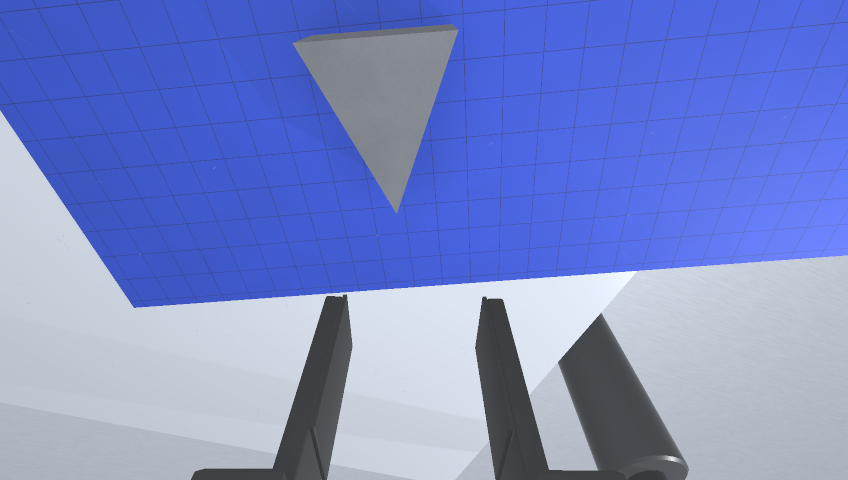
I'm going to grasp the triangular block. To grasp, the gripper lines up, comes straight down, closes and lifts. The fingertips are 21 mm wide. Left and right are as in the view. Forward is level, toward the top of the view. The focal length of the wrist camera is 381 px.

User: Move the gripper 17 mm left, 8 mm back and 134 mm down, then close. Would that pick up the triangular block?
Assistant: Yes.

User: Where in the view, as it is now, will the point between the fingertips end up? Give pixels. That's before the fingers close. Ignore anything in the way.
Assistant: [389, 170]

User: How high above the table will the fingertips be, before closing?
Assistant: 9 mm

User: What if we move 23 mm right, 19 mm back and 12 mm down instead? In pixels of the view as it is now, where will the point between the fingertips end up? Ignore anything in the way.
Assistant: [479, 336]

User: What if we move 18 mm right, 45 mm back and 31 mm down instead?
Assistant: [459, 344]

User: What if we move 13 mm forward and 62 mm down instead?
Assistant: [416, 192]

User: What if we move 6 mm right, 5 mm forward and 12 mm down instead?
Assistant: [434, 282]
